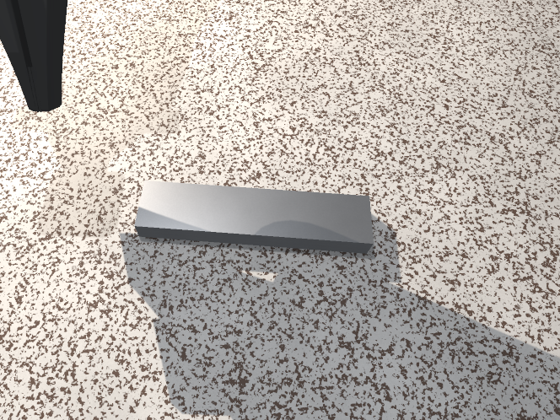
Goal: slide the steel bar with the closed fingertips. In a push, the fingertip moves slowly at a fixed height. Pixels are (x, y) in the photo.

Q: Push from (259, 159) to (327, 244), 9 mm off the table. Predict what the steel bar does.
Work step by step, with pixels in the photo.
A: In the photo, it goes mostly down.
The center of mass is at (253, 216).
The push's line passes right of the center of mass.
Pushing down, right of the center of mass, turns it clockwise.
Answer: It slides, and turns clockwise by about 25° (seen from above).
